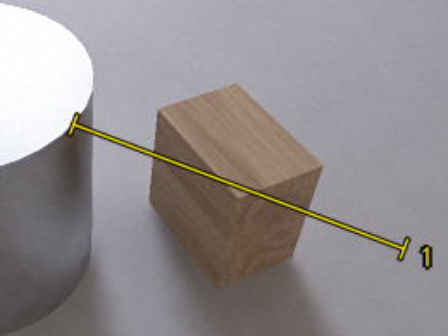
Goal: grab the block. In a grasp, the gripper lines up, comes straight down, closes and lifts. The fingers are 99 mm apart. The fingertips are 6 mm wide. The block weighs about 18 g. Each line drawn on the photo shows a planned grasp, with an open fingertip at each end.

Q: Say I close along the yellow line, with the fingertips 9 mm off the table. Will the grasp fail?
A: Yes
